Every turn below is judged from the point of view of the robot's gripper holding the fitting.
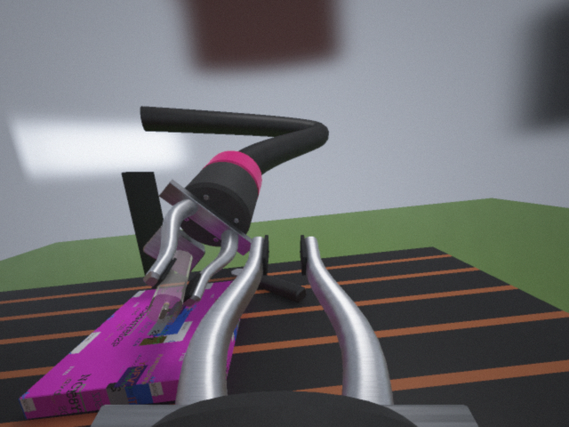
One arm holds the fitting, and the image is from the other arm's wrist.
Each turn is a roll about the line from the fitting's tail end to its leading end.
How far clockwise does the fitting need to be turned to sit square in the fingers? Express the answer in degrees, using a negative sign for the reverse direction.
-16
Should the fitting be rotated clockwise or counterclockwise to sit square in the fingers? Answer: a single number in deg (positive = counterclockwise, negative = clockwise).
+16
